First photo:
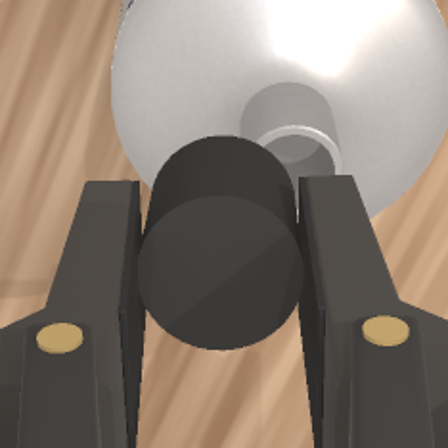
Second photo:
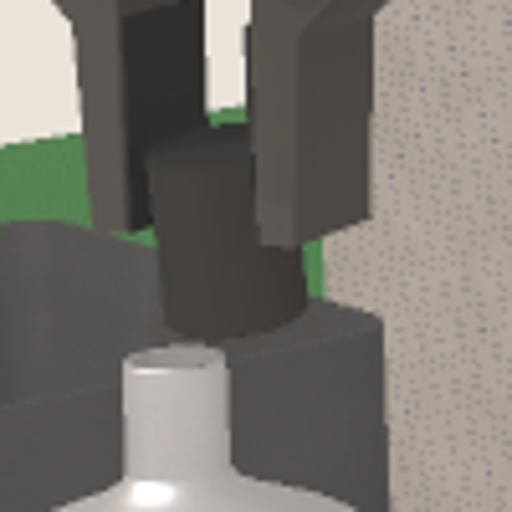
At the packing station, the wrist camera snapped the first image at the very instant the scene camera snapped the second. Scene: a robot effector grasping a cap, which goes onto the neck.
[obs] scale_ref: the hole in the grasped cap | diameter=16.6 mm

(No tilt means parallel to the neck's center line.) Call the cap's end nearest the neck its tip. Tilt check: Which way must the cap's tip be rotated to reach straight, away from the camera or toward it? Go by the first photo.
The tip must be rotated 8° toward the camera.
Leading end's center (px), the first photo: (222, 204)
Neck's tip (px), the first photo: (293, 172)
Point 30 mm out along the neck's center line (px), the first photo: (308, 280)
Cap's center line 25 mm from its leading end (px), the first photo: (220, 274)
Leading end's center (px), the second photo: (236, 313)
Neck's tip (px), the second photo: (174, 358)
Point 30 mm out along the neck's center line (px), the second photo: (165, 153)
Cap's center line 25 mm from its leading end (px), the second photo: (219, 147)
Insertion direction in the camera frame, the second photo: [0.02, 0.99, 0.10]
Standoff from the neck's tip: 7.1 mm
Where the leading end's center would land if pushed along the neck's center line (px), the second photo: (238, 361)
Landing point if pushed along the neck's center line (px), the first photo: (222, 181)

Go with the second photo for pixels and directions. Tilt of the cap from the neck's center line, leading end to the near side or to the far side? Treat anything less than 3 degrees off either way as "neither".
Far side

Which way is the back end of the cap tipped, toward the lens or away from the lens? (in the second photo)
Toward the lens

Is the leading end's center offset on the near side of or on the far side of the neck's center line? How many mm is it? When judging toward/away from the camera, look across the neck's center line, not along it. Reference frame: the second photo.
Near side, 5.1 mm

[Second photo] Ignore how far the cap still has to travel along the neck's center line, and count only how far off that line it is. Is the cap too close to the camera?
Yes.
